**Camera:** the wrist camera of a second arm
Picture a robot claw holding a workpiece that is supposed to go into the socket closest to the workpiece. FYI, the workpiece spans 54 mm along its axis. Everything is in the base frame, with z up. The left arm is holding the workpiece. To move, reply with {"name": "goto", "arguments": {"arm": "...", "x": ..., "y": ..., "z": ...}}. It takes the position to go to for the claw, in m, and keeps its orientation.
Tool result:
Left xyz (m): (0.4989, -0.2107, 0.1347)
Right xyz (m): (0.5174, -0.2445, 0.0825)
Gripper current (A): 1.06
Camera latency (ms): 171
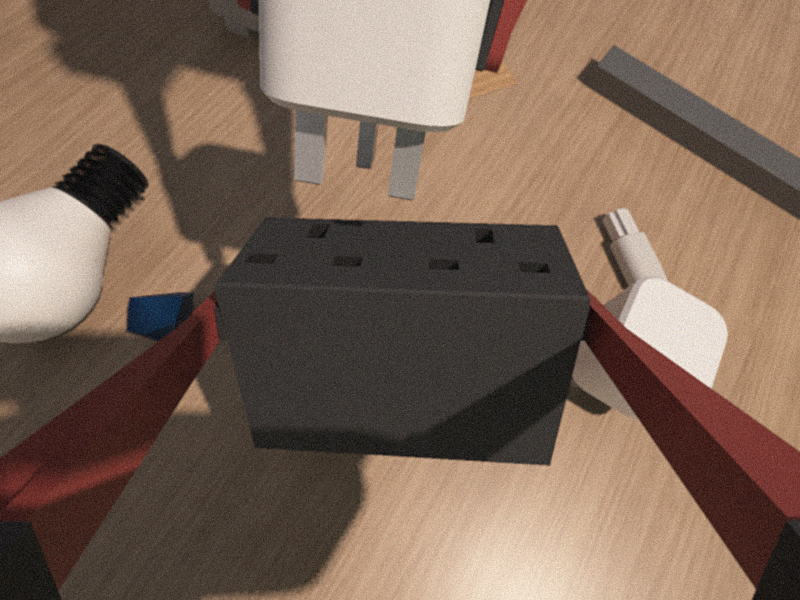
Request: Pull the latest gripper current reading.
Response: 1.06 A
